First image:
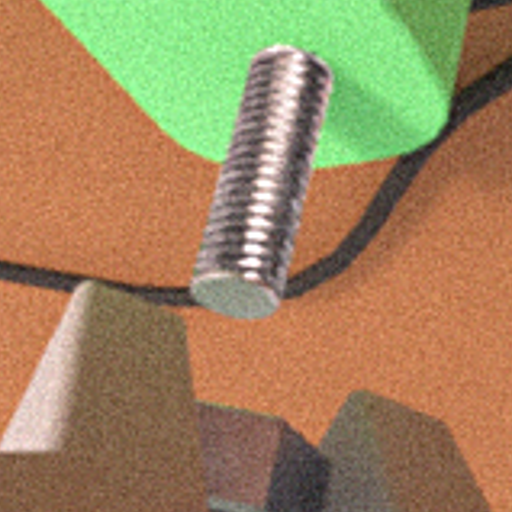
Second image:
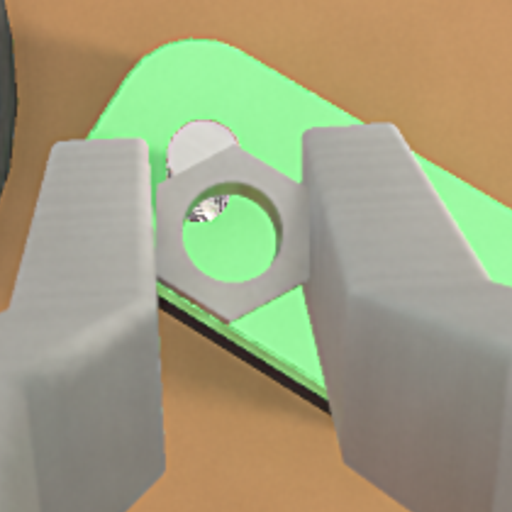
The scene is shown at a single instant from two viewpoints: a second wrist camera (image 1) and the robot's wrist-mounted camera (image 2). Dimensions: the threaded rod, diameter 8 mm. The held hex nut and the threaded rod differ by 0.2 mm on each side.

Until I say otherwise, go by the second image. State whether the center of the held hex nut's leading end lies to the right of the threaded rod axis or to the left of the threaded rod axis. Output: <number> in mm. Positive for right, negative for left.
1.5
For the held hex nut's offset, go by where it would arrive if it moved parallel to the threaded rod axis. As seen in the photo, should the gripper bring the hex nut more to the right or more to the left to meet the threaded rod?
It should bring it more to the left.
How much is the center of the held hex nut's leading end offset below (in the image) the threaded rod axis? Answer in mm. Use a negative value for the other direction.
11.0
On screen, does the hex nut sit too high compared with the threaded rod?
No
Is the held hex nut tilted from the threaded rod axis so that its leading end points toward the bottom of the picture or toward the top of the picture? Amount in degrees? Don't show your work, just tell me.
0 degrees
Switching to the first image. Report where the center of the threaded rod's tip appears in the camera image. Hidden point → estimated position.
(233, 298)
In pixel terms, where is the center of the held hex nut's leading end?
(233, 439)
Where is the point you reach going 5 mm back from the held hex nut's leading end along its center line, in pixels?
(217, 503)
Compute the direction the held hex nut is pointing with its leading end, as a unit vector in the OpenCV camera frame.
[0.25, -0.88, 0.41]
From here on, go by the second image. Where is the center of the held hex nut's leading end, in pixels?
(228, 241)
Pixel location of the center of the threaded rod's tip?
(203, 154)
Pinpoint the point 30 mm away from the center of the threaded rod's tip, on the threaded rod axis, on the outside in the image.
(215, 82)
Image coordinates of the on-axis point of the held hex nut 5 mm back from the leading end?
(231, 234)
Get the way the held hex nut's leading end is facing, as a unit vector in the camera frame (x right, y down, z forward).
[0.02, 0.22, 0.98]
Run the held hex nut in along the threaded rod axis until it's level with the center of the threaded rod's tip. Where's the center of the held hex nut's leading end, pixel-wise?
(220, 260)
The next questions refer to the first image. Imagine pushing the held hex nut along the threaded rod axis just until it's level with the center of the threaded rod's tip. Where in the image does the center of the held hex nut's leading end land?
(280, 246)
